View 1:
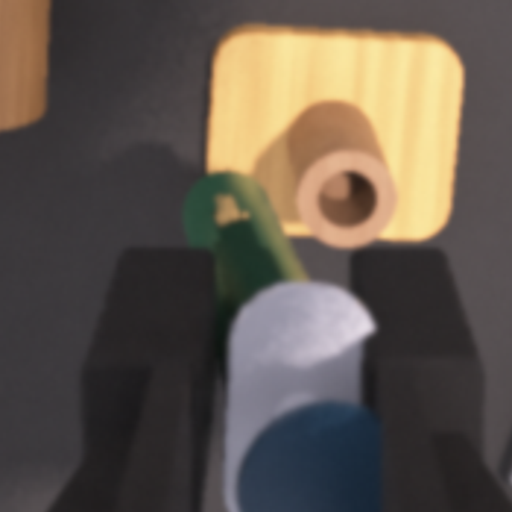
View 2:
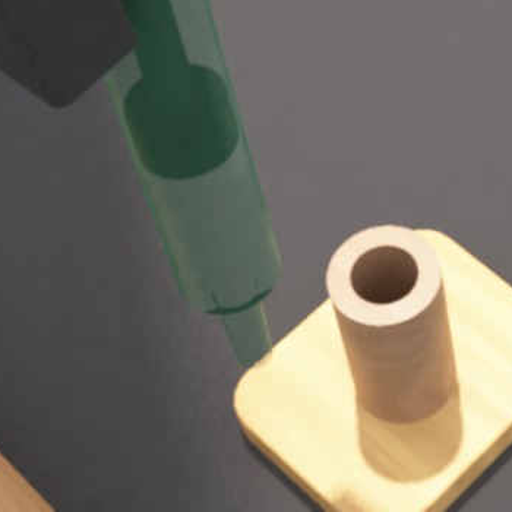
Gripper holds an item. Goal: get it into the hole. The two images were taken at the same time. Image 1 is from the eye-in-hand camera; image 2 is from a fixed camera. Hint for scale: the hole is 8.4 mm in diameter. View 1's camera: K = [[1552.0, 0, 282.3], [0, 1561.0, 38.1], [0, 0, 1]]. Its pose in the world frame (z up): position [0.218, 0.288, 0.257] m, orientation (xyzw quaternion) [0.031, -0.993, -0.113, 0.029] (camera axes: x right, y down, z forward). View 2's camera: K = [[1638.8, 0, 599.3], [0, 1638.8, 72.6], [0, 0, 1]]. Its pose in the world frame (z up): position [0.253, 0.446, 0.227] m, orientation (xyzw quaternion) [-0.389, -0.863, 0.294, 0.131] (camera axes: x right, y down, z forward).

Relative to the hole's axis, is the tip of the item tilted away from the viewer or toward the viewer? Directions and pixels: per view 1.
away
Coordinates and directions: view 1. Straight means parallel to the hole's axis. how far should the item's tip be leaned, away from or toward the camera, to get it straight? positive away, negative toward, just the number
-4°
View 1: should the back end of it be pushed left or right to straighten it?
left
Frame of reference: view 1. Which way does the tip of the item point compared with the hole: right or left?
Left
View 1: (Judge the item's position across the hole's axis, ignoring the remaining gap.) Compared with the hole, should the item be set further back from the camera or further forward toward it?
Further back
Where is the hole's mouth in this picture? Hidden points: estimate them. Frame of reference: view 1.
(347,199)
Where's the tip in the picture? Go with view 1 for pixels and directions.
(216,184)
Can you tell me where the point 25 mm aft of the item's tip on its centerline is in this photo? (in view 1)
(234,232)
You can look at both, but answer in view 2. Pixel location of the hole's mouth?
(384,274)
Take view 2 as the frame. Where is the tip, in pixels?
(255,354)
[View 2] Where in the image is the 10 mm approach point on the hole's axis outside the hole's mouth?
(375,231)
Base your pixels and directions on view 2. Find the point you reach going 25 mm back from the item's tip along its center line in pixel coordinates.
(212,218)
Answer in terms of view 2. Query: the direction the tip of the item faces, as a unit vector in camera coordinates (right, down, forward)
[0.03, 0.69, 0.72]
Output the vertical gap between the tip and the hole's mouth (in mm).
2.8 mm
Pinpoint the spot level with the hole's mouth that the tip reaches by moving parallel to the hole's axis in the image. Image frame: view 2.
(259,365)
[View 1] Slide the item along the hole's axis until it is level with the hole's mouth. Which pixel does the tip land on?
(216,178)
